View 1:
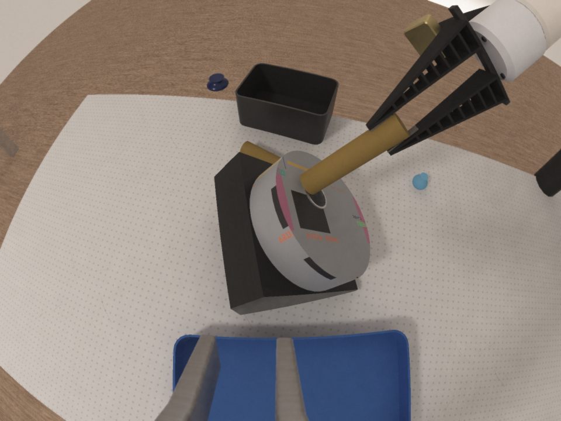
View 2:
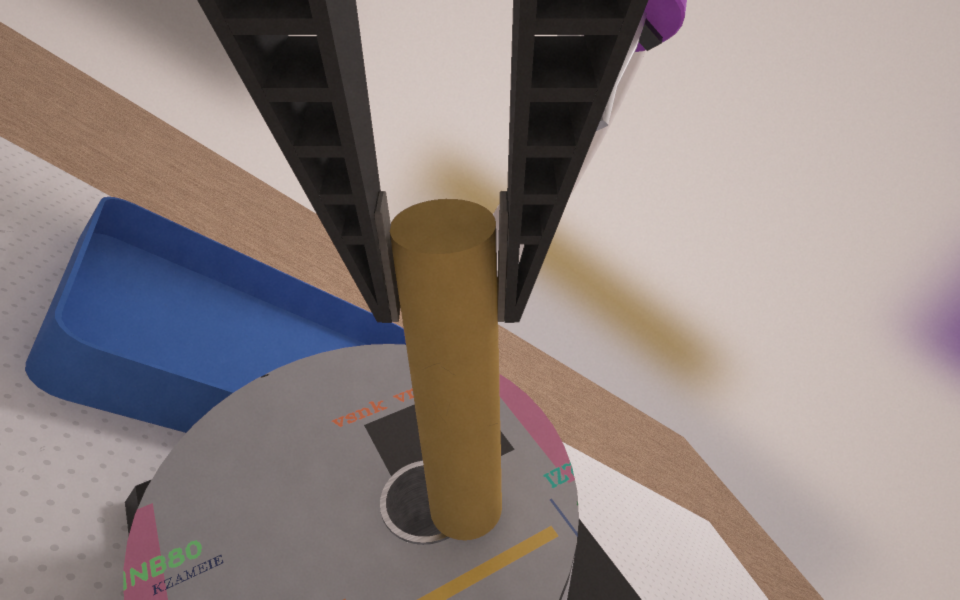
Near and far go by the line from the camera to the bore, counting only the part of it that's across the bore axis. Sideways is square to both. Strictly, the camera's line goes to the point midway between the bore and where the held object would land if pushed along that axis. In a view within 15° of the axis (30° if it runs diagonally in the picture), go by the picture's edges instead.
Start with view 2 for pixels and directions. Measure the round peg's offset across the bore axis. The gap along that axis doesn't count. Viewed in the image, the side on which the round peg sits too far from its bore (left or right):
Right
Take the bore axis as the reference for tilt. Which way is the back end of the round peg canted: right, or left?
It's canted left.
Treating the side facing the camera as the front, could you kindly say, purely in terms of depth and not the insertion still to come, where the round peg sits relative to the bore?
In front of it
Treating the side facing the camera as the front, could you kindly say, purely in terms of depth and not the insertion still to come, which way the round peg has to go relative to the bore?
Toward the back
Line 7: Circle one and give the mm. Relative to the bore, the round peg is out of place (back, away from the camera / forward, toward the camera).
Forward, toward the camera, 4.4 mm
